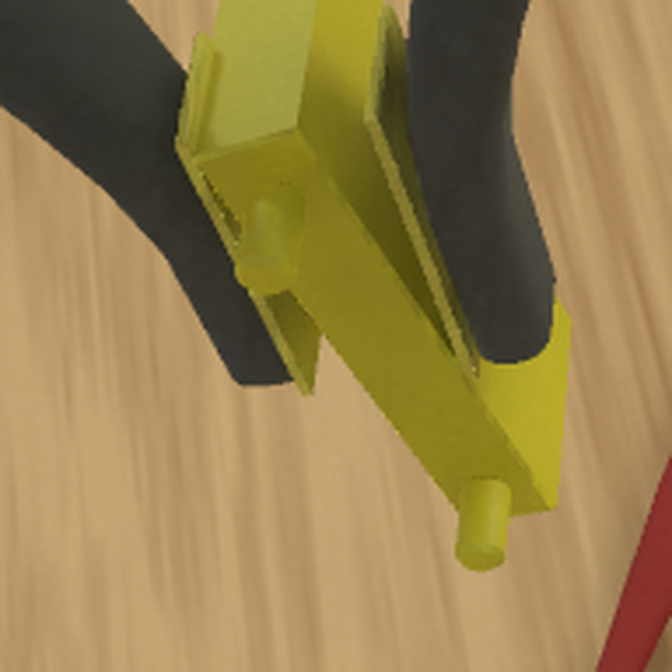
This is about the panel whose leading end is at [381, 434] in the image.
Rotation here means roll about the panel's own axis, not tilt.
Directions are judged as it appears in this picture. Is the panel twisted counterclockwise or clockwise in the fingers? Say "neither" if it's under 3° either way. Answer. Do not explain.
counterclockwise
